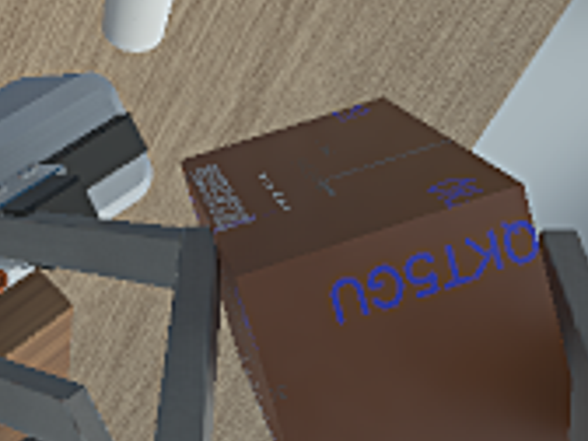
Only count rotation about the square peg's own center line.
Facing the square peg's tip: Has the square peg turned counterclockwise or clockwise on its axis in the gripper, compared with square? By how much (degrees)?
clockwise, 16°
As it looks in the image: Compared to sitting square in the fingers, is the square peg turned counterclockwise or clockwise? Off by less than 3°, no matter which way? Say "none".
counterclockwise
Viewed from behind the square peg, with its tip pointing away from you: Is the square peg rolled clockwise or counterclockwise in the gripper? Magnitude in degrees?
counterclockwise, 16°
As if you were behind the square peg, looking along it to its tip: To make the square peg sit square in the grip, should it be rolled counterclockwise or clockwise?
clockwise
